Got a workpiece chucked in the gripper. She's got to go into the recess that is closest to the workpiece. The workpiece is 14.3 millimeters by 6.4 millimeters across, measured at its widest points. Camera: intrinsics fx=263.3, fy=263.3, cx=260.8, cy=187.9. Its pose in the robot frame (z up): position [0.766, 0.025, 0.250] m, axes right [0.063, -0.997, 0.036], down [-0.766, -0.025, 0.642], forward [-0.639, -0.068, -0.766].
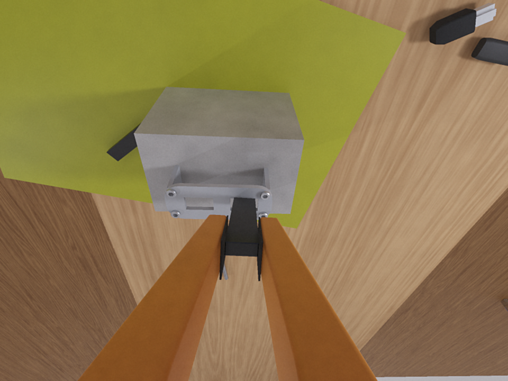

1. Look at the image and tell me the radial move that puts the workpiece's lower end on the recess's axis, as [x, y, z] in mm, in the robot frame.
[-3.9, 0.1, 0.0]
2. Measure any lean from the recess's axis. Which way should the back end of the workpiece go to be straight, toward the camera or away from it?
Away from the camera, by 26°.
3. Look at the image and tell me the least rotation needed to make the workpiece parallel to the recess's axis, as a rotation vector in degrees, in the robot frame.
[1, -26, 0]
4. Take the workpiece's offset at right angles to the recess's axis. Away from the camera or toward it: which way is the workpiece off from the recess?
toward
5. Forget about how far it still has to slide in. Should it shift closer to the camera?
No
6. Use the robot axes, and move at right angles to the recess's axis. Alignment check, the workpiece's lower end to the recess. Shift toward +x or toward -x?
-x
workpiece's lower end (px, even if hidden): (244, 202)
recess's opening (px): (244, 204)
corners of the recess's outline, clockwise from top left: (229, 198), (258, 199), (257, 211), (230, 210)
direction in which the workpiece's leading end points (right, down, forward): [-0.05, -0.23, 0.97]
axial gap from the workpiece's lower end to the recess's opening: 1.6 mm
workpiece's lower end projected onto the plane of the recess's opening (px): (244, 200)
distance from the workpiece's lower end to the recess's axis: 3.9 mm
